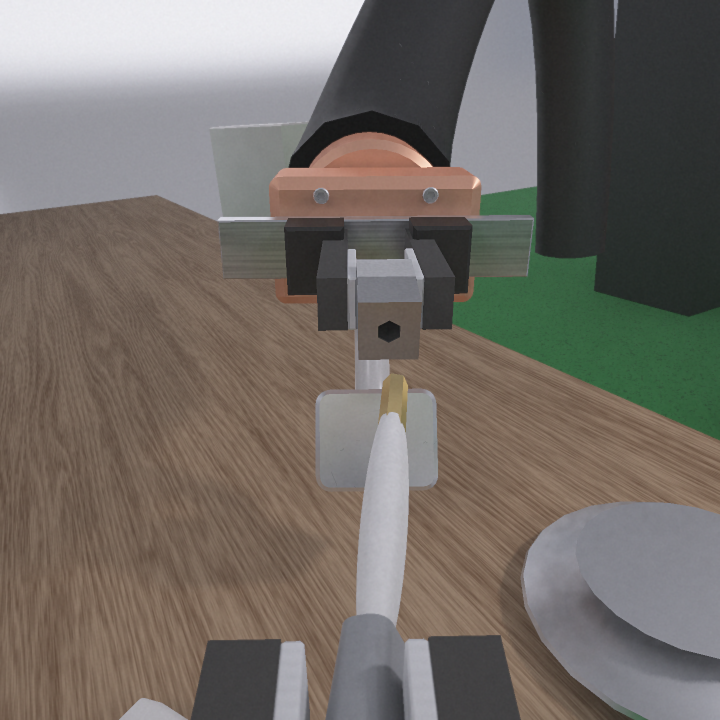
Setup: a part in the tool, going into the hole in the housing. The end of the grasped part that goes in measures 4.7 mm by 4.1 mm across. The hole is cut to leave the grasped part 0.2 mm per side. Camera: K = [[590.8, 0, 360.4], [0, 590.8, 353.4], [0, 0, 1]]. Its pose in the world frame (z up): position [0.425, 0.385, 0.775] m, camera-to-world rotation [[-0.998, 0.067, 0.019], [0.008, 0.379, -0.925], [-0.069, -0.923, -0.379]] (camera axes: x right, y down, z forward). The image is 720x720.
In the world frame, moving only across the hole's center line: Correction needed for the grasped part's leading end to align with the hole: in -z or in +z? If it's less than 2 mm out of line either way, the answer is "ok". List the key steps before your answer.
Move right ≈ 0.0 mm, along [-1.00, 0.01, 0.06]
Move away from the camera ≈ -0.1 mm, along [-0.06, -0.15, -0.99]
z: 0.0 × 0.06 + -0.1 × -0.99 = 0.1 mm
Answer: ok
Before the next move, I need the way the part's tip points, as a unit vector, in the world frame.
[-0.11, -0.98, 0.14]
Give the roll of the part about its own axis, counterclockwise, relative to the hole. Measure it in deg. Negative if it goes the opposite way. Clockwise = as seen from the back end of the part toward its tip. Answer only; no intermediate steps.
22
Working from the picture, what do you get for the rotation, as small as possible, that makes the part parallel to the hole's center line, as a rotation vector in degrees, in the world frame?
[0, 1, 6]
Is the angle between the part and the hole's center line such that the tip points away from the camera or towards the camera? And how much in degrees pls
Away, 1 degree
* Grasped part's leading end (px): [395, 382]
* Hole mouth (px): [389, 331]
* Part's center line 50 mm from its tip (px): [375, 628]
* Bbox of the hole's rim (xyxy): [378, 321, 399, 341]
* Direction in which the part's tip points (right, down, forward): [0.09, -0.51, 0.85]
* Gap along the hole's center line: 19.5 mm
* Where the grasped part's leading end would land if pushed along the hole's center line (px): [389, 332]
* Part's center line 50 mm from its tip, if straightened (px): [426, 630]
